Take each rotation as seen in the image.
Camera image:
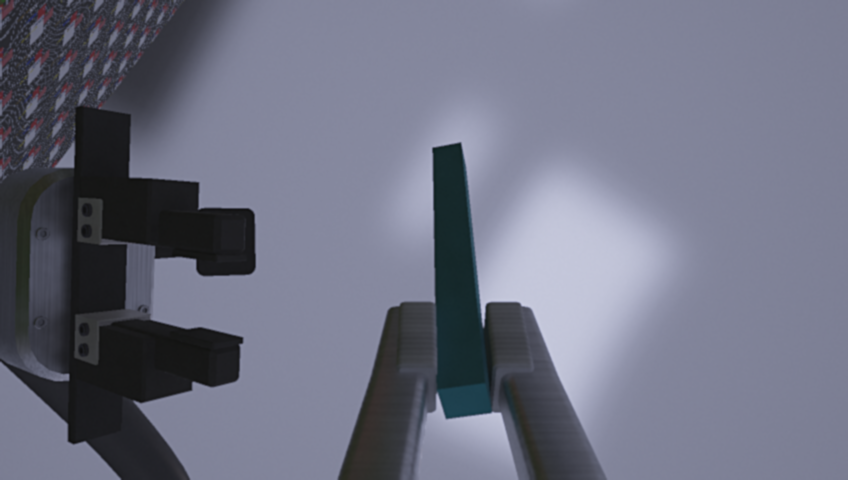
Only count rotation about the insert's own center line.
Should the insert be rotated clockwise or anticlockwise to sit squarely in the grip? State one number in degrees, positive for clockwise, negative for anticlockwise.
12
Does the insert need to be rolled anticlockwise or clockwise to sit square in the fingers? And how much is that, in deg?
clockwise, 12°
